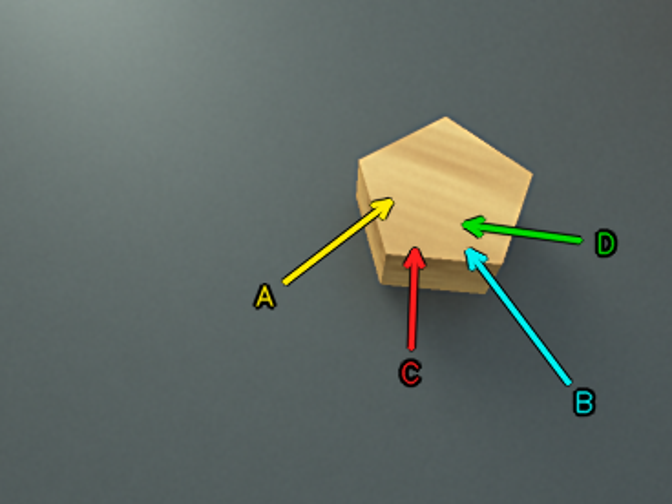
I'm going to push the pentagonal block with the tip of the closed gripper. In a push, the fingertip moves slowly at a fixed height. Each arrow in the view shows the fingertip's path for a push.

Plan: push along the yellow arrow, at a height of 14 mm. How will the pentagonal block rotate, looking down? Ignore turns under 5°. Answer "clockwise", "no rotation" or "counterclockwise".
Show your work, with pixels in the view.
The push goes from [285, 281] to [389, 202].
In the view, it goes mostly right.
The center of mass is at [439, 209]. Projected to the push's height, it's at [441, 200].
The push's line passes above the center of mass.
Pushing right, above the center of mass, turns it clockwise.
Answer: clockwise
